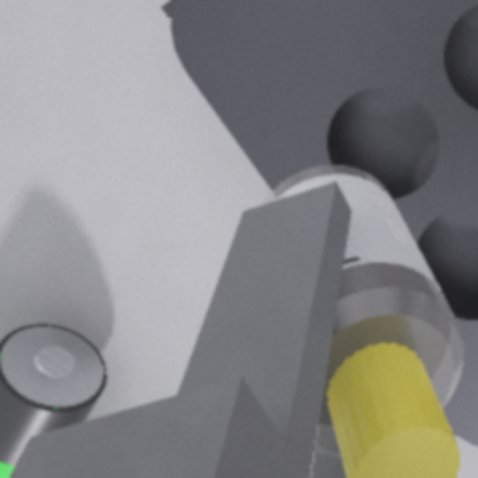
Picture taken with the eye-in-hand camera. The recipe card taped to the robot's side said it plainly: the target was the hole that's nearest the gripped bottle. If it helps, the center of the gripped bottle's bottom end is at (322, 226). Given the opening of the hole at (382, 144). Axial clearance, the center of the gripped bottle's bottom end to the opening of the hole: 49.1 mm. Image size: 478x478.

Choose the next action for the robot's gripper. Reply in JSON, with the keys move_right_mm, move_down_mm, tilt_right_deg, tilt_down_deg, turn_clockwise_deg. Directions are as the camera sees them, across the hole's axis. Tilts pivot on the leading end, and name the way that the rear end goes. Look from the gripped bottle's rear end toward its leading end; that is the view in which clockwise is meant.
{"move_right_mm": -0.4, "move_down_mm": 0.1, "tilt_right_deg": -25, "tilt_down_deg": -11, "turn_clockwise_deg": 0}

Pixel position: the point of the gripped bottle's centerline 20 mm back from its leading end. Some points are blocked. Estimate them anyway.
(350, 308)

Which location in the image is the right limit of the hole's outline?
(439, 146)

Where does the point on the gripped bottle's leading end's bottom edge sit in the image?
(320, 278)

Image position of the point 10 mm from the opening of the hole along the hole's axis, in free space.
(372, 156)

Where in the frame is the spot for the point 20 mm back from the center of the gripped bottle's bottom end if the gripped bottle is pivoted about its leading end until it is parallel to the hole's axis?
(279, 283)

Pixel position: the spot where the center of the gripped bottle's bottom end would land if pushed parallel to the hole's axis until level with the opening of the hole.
(384, 143)
